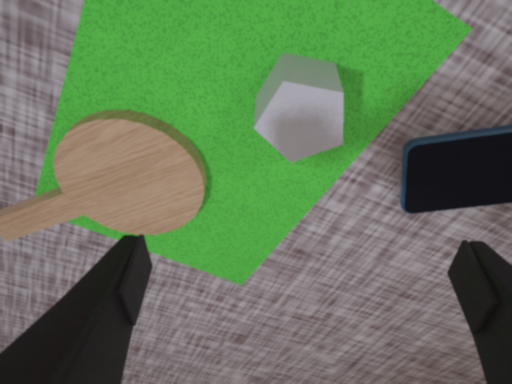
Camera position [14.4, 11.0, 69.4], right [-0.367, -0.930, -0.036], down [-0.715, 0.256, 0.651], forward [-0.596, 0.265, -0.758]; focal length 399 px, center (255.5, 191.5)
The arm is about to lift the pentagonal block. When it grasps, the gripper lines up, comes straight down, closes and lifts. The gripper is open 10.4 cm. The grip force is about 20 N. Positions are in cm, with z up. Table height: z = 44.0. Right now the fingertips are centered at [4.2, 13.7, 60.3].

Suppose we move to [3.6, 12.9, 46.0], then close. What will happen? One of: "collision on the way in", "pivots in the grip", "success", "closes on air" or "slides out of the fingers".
success

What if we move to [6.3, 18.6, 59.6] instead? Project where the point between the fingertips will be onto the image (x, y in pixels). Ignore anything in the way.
[149, 230]

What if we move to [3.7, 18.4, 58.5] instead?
[194, 251]
